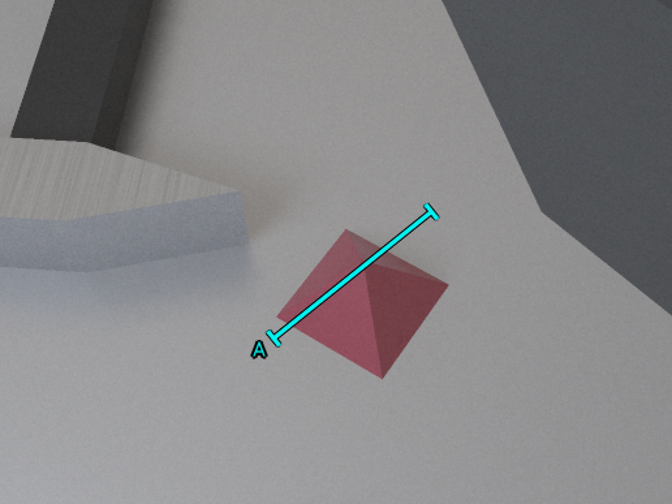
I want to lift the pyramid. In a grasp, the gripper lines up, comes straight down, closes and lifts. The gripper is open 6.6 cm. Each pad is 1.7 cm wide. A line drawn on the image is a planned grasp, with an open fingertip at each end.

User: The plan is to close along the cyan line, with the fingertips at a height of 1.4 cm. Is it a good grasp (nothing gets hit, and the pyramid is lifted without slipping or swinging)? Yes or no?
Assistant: No
